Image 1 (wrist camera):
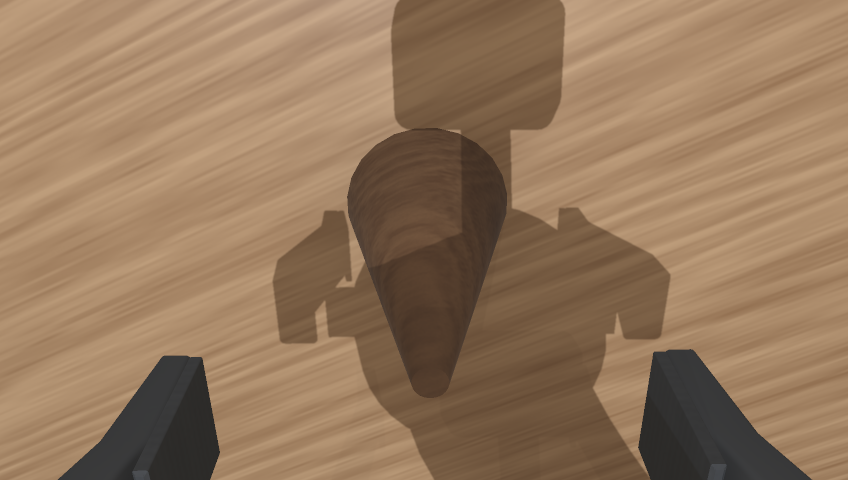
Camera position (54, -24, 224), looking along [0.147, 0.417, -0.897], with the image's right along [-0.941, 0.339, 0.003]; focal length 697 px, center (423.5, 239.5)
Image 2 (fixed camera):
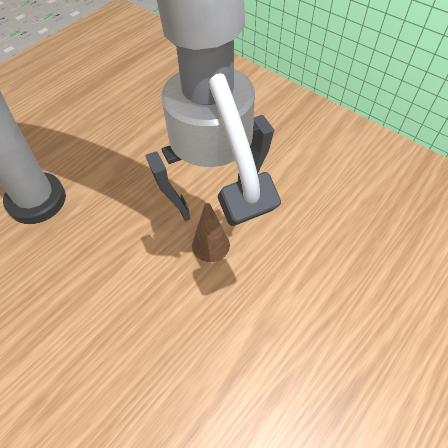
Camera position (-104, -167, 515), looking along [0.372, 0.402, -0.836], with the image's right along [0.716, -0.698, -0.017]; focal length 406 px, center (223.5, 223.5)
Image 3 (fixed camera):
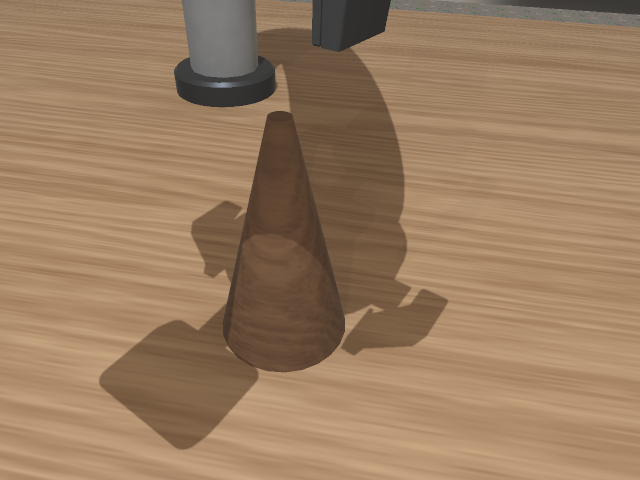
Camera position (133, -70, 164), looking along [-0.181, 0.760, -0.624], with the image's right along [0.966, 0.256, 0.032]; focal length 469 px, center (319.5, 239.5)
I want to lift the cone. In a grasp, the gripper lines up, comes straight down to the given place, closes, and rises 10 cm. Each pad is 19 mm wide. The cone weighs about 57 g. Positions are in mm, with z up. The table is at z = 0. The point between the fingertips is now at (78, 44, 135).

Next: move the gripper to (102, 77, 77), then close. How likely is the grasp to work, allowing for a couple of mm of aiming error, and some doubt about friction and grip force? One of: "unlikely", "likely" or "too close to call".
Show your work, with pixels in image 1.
Open fingertips: (246, 377) and (513, 374)
Their height above the table: 77 mm
Way in: clear.
The fingers overlap it by 19 mm from their tips.
They only catch its edge, so the first finger pushes it aside.
Answer: unlikely
